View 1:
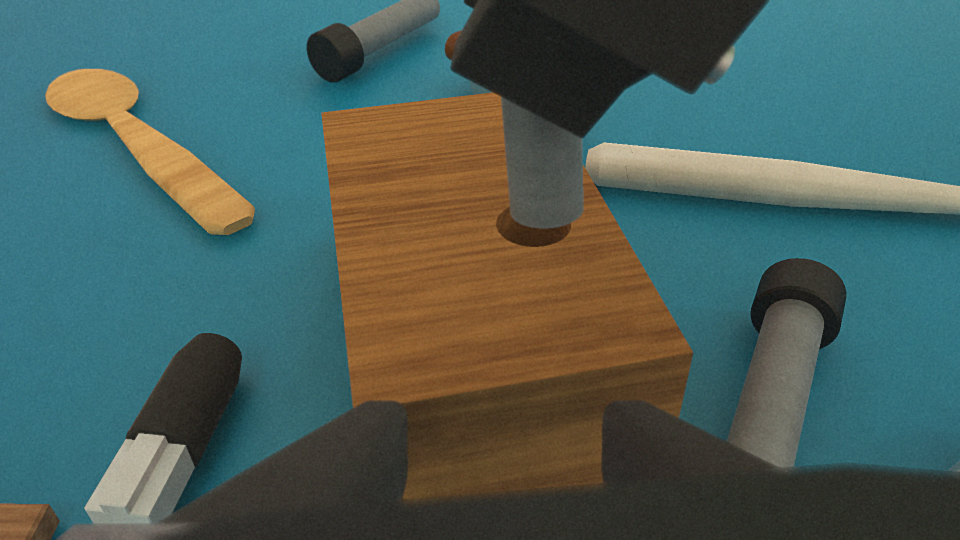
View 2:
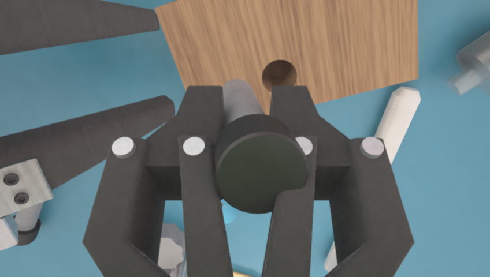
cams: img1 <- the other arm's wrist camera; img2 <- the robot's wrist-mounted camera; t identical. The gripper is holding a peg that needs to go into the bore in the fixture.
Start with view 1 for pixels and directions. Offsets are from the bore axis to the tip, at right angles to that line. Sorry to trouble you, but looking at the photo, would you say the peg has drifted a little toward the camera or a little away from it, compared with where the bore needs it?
toward
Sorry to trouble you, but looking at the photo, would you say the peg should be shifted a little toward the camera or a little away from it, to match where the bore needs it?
away
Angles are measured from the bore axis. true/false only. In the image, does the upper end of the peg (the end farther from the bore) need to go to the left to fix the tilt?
false
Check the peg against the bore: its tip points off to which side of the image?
Right
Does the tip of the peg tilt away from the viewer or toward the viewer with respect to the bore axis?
toward
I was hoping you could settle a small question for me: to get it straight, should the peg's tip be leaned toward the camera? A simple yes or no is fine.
No
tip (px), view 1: (546,209)
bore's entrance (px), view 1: (533,223)
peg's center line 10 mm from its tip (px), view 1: (543,152)
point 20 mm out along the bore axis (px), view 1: (536,131)
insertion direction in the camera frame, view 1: [0.02, 0.77, 0.64]
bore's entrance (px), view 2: (279,77)
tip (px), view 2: (236,94)
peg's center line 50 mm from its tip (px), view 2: (256,157)
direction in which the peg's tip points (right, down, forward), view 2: [-0.11, -0.40, 0.91]
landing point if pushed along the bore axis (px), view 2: (237,81)
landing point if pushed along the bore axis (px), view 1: (543,282)
